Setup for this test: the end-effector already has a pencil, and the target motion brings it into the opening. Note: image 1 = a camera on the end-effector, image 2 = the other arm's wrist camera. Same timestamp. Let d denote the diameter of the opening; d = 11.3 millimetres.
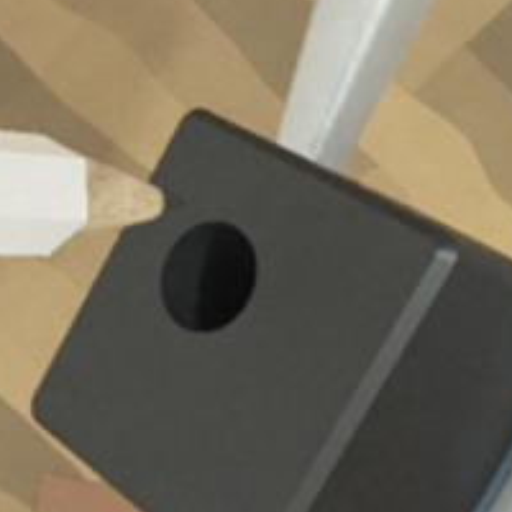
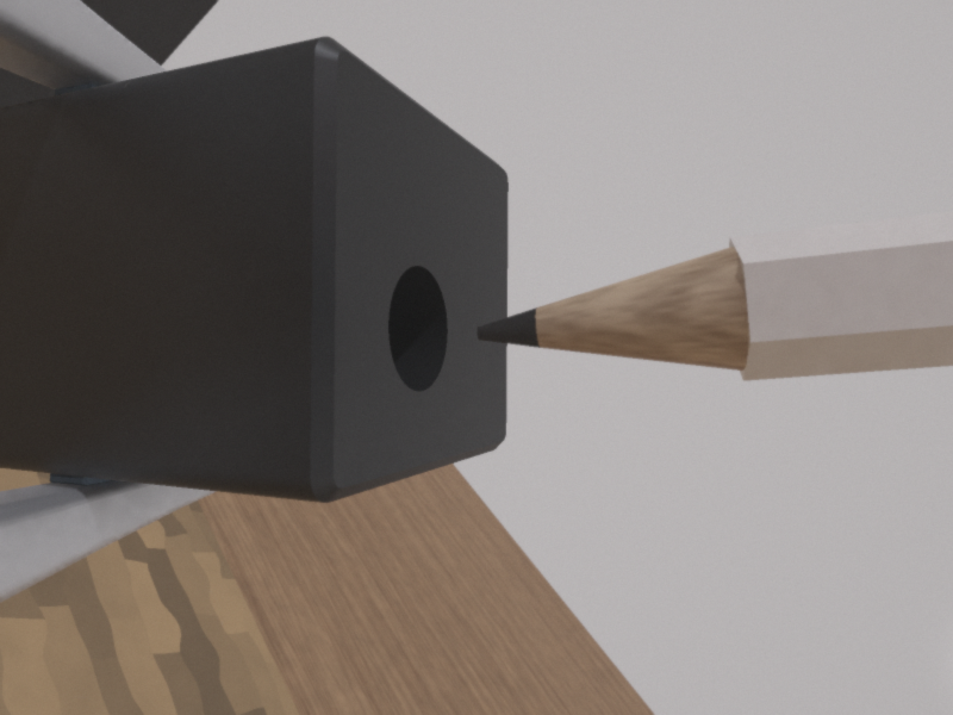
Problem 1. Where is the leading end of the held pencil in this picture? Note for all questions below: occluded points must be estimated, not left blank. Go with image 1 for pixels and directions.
(180, 204)

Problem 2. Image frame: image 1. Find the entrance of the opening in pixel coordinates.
(207, 276)

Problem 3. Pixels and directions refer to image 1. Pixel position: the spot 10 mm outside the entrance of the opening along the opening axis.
(144, 254)

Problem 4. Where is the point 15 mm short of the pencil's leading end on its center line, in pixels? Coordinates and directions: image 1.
(76, 197)

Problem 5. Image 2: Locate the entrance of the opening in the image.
(420, 328)

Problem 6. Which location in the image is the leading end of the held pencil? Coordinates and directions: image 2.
(478, 333)

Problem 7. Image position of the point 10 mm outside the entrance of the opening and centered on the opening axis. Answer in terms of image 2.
(526, 327)

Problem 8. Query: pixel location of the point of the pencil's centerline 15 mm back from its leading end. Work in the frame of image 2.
(678, 314)

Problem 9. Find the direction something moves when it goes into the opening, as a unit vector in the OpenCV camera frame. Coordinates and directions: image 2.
[-0.92, 0.00, 0.39]

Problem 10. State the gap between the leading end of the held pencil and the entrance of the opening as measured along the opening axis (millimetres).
8.0

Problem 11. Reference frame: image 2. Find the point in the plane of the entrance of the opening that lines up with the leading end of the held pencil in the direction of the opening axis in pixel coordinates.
(388, 334)

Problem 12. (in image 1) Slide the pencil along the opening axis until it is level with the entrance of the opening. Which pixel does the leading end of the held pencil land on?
(229, 223)

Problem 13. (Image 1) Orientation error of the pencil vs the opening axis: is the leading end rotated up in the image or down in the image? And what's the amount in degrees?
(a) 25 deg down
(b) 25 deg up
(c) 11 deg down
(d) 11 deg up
d

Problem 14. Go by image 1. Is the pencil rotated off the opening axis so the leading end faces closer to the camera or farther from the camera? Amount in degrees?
4 deg farther

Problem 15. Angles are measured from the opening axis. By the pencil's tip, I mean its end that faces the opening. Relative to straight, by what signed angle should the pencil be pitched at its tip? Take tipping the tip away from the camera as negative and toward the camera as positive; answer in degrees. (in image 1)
+4°

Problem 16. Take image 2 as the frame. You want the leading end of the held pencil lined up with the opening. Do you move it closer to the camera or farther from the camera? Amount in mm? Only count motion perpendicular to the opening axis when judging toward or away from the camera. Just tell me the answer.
5.6 mm farther
